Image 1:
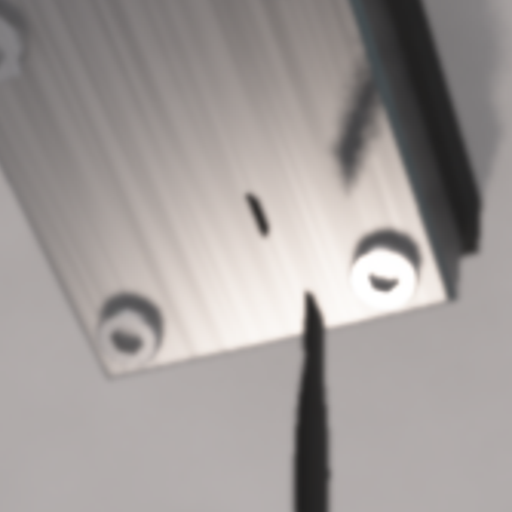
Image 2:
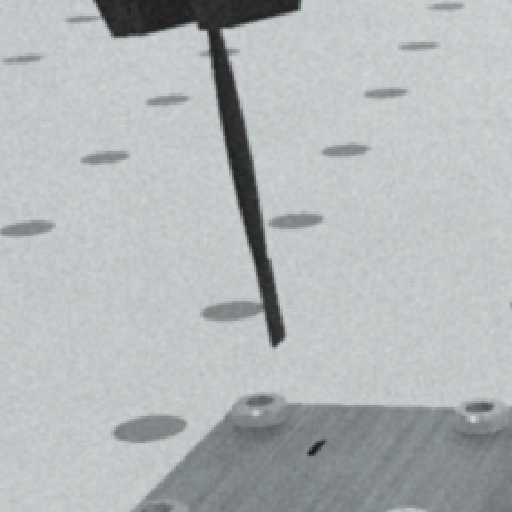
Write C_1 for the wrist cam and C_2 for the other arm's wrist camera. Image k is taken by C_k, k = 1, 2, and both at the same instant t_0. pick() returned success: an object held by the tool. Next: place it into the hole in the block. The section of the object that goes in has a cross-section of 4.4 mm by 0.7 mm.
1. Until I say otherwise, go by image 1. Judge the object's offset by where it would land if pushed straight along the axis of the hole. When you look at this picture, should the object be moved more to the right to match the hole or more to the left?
left
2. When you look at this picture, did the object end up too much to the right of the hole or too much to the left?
right
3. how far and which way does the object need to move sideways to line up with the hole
7.4 mm left
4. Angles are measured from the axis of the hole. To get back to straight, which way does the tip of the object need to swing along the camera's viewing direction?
Toward the camera
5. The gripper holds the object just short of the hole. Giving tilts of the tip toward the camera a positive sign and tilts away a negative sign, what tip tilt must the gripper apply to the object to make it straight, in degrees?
+2°
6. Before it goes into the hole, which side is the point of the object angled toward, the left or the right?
It's angled toward the left.
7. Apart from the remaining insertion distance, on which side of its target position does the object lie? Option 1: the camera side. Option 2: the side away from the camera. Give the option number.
2
